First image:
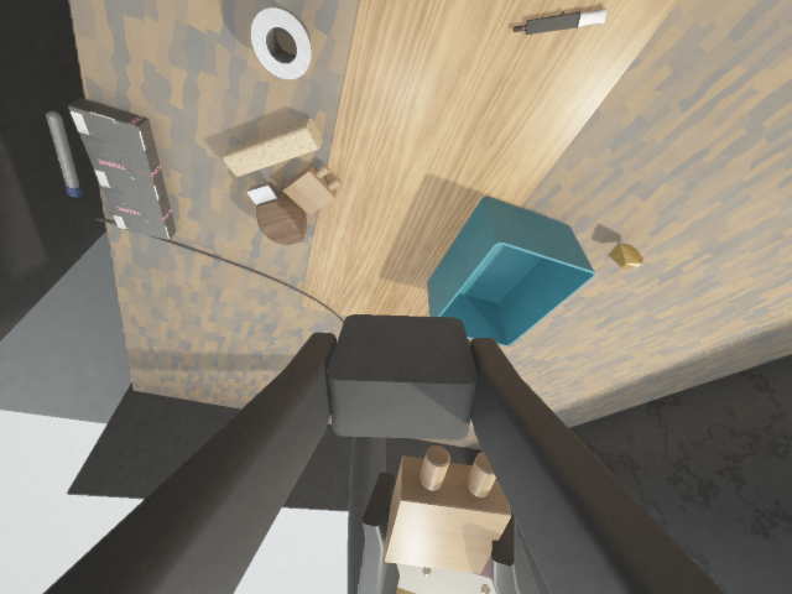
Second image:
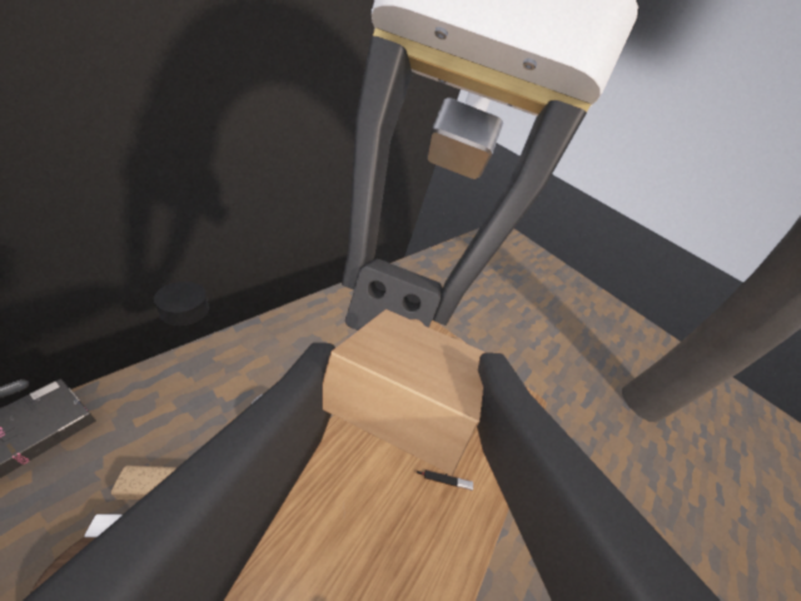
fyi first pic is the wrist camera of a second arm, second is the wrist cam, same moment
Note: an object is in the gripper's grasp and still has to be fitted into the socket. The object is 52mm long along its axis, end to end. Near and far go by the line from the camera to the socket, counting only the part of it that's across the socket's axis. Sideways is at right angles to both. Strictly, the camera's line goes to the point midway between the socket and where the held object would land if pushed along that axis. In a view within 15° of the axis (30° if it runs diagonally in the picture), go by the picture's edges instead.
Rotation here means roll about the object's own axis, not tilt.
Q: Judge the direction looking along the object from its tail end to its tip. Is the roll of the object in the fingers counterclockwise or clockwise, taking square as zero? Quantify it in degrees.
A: Clockwise, 16°

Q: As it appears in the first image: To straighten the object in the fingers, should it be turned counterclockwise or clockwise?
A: Clockwise

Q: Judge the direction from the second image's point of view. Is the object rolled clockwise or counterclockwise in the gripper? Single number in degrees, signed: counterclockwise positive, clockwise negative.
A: -16
